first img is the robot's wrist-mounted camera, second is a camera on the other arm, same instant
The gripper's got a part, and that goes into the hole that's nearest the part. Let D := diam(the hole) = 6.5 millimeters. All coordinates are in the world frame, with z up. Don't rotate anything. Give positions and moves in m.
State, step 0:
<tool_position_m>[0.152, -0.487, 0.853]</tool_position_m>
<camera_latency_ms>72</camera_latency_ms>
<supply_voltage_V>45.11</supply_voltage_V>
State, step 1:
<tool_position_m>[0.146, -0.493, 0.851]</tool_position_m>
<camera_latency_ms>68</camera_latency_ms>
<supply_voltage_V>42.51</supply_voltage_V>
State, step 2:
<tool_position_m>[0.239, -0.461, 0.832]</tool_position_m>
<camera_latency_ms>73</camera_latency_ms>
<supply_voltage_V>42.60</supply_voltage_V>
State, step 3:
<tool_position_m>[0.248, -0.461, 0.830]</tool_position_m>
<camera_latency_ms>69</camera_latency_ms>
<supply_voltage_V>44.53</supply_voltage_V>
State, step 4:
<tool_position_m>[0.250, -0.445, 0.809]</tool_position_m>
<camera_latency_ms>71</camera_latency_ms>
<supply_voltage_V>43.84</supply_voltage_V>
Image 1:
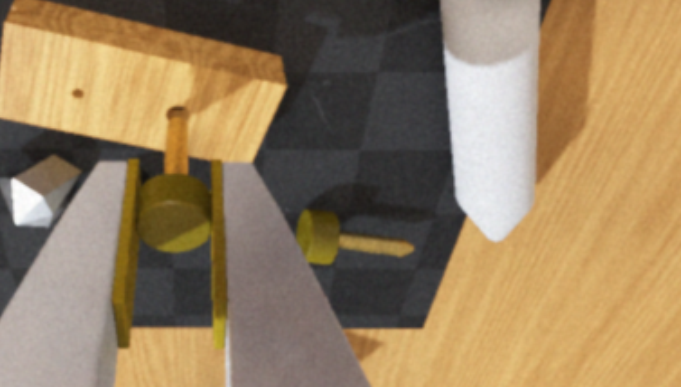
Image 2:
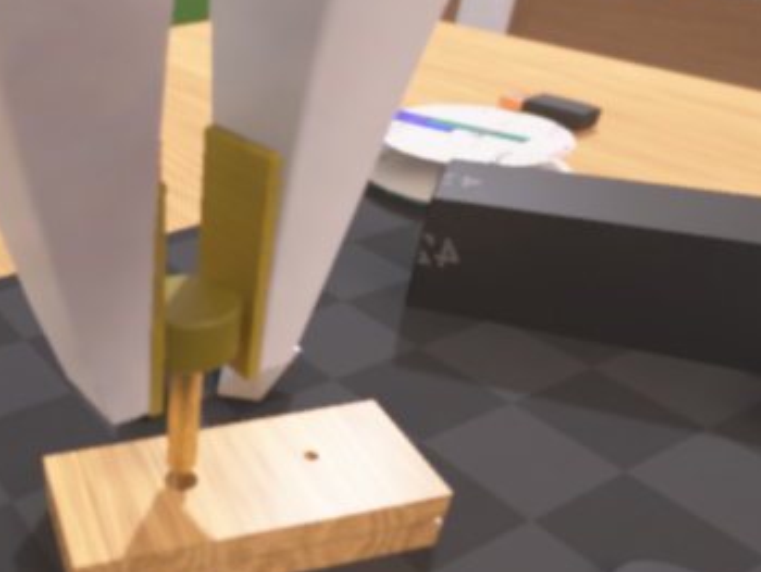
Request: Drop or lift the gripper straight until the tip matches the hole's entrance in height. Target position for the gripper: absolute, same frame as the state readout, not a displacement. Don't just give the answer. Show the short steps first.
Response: Now at [0.250, -0.445, 0.809]
Move by [0.000, 0.000, -0.001]
x: 0.250 + 0.000 = 0.250
y: -0.445 + 0.000 = -0.445
z: 0.809 - 0.001 = 0.808
So: [0.250, -0.445, 0.808]
